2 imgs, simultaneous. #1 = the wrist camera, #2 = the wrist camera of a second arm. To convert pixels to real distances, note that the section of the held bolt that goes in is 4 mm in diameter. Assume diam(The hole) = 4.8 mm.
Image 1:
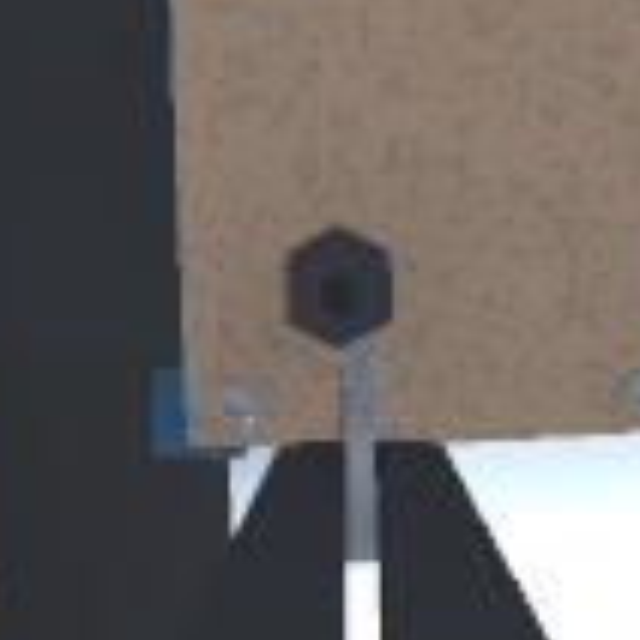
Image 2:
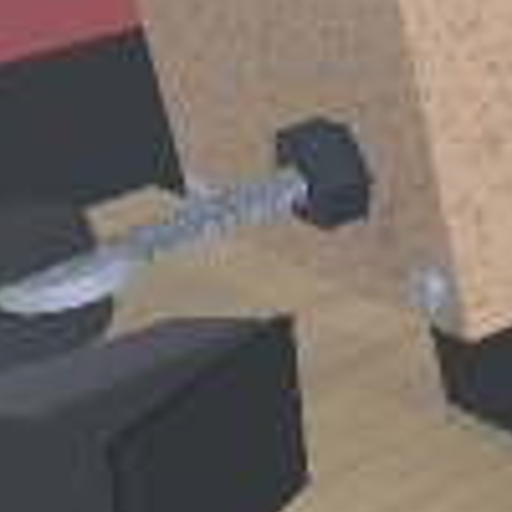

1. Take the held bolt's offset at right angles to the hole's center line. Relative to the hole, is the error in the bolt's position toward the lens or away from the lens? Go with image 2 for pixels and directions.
Toward the lens

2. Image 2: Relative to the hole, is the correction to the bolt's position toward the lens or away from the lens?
Away from the lens

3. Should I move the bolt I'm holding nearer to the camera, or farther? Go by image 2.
I should move it farther.

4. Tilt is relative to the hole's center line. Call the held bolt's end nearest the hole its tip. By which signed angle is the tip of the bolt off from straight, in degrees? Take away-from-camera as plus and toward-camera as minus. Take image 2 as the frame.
+4°

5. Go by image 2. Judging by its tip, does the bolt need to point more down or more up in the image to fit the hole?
down

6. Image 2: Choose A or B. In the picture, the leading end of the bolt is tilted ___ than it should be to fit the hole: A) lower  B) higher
B
